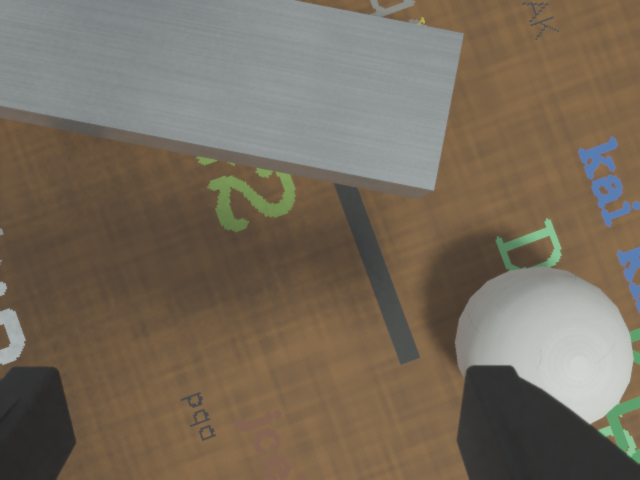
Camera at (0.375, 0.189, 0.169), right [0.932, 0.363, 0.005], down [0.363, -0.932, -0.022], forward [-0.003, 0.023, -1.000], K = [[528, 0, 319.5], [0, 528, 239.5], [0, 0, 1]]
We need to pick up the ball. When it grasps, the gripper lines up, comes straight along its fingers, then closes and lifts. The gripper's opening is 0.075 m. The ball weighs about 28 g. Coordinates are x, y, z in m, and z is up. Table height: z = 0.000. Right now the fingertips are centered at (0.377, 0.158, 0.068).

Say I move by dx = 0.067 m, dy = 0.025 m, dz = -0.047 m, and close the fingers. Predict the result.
It's held firmly, and lifts cleanly.
